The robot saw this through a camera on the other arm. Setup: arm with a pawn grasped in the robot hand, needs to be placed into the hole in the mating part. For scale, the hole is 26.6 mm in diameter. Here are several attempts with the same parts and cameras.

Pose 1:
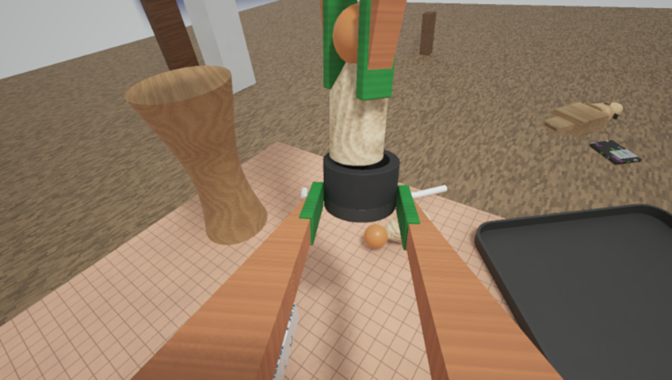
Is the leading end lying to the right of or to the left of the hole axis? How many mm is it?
2.3 mm left
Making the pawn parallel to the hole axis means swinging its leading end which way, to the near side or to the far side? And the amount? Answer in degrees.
0 degrees
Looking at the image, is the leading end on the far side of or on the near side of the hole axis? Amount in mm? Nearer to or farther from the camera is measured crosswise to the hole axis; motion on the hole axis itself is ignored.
1.2 mm to the near side
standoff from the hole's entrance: 1.7 mm

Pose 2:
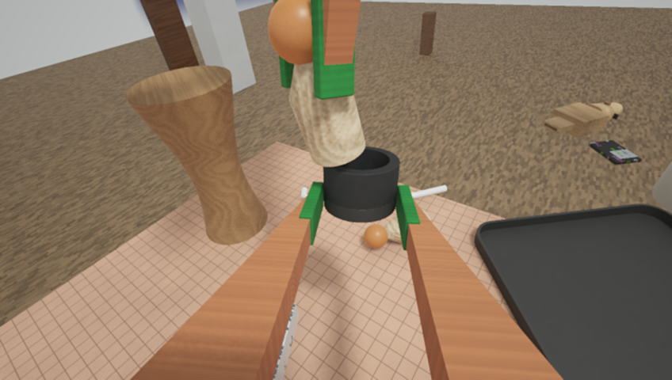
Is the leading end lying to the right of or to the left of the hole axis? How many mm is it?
10.2 mm left
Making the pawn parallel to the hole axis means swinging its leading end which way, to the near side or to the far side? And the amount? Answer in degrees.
12 degrees to the near side
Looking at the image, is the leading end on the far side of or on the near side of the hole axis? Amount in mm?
7.1 mm to the near side
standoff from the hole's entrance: 6.4 mm

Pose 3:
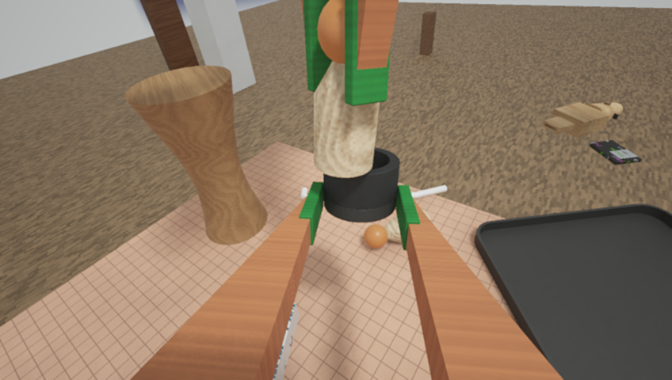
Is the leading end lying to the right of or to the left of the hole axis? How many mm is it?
7.9 mm left
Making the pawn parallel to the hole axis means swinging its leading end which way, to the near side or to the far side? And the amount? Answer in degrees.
5 degrees to the near side
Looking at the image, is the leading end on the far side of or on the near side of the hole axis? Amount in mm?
15.6 mm to the near side
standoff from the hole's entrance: 3.8 mm

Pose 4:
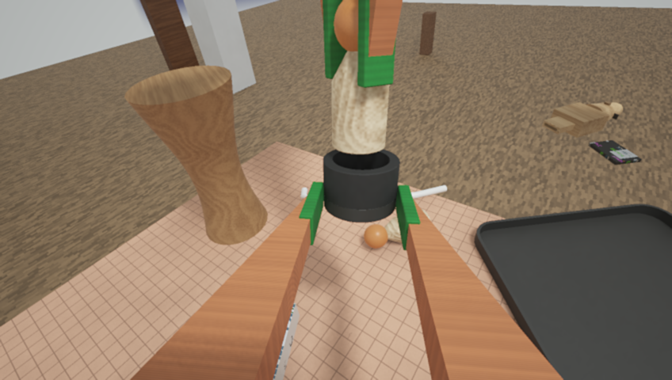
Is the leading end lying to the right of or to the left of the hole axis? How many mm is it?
1.4 mm left
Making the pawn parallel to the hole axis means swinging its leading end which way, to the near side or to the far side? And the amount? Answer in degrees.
0 degrees
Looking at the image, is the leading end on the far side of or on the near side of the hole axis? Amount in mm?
2.0 mm to the far side
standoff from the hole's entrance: 5.7 mm

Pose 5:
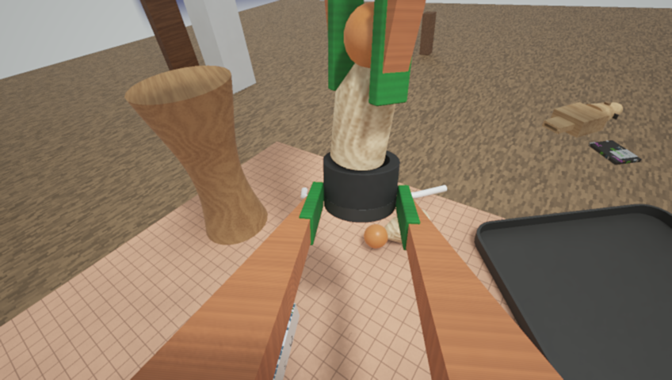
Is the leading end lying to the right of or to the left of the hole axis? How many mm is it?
1.8 mm left
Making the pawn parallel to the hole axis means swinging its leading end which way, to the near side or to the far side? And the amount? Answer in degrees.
9 degrees to the near side
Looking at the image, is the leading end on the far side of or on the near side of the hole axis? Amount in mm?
3.7 mm to the near side
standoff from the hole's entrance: 2.4 mm

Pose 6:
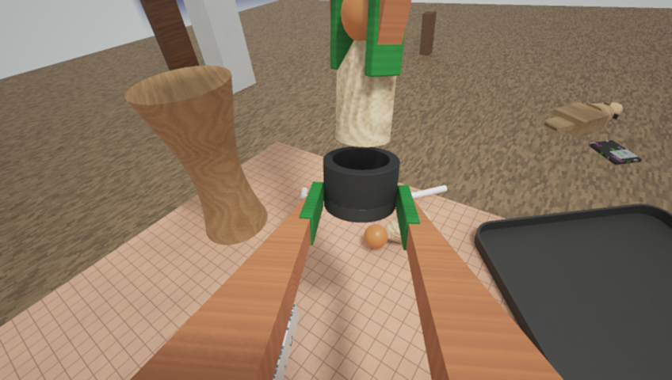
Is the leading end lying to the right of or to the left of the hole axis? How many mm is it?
0.4 mm right
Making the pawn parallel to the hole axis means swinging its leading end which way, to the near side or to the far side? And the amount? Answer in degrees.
1 degree to the far side
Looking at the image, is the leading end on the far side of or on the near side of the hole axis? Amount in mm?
0.1 mm to the near side
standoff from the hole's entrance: 9.5 mm

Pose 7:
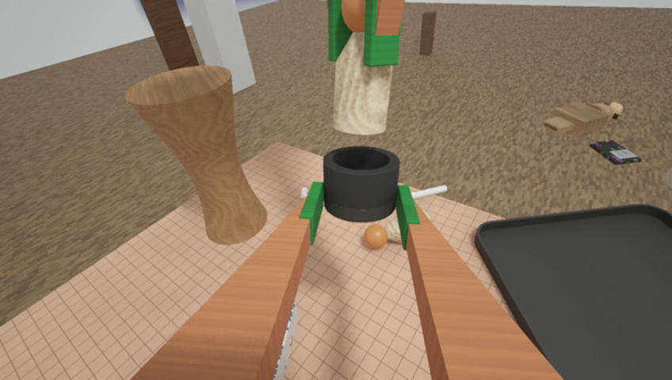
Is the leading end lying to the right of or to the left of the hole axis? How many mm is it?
1.4 mm left
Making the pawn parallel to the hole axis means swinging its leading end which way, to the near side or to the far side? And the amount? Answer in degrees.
2 degrees to the far side
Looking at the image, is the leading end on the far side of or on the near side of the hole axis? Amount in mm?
7.1 mm to the far side
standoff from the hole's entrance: 12.2 mm
